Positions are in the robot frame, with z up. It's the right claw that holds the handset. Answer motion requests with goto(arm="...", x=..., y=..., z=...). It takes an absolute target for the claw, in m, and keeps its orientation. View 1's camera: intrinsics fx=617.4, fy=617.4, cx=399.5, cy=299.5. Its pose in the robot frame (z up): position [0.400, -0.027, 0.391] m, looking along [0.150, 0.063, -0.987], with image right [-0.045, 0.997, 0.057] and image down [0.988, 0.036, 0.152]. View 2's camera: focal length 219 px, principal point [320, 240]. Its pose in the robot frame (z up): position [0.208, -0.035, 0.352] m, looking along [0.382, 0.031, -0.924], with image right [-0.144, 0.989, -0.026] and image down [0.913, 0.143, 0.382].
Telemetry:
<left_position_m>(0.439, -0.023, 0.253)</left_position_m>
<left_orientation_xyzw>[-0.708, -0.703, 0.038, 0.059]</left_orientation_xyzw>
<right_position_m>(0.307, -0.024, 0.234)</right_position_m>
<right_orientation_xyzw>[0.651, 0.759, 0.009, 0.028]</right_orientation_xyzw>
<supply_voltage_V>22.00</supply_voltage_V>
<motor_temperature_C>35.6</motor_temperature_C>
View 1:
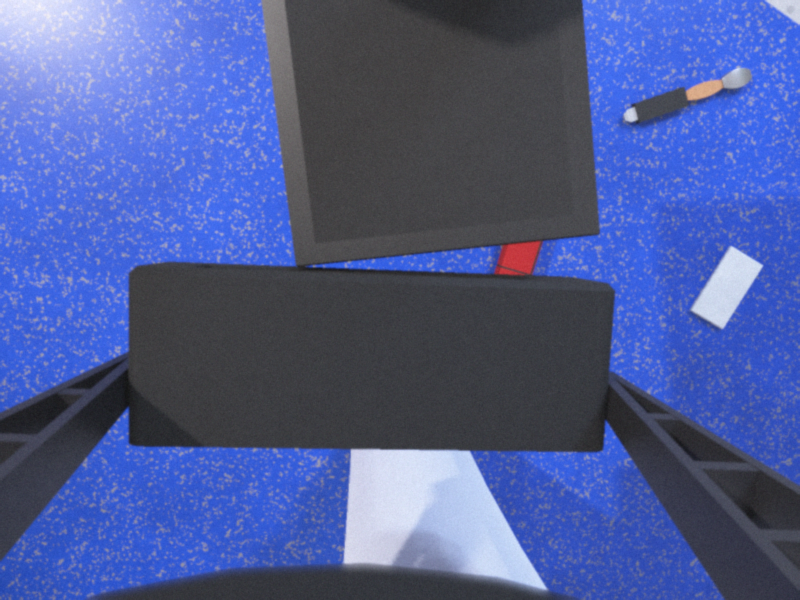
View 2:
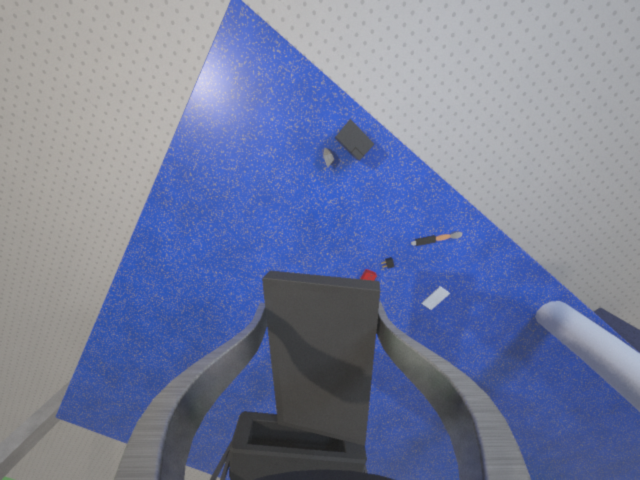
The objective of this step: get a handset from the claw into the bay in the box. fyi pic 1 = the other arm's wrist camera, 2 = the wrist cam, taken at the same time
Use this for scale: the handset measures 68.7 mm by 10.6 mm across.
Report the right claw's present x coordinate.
0.307 m
